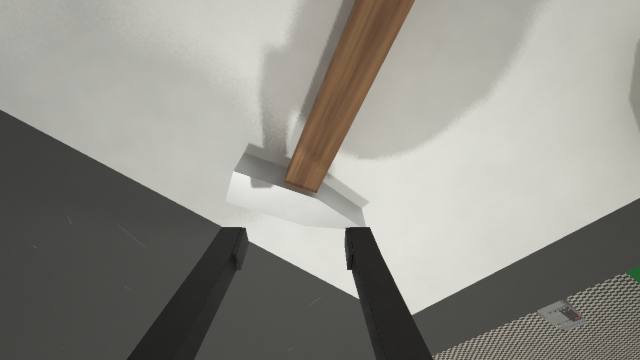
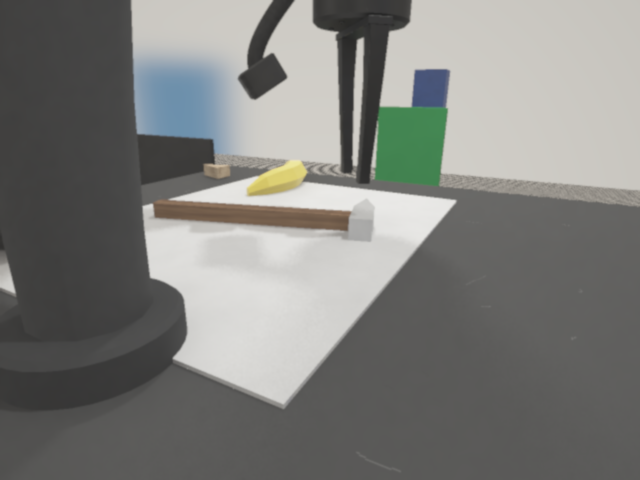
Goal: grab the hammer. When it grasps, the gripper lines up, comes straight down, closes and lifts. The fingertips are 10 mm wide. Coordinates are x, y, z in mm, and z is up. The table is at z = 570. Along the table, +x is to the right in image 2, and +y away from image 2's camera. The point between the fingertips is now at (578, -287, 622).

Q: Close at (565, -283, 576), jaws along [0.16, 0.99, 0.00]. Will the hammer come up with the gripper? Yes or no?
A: Yes
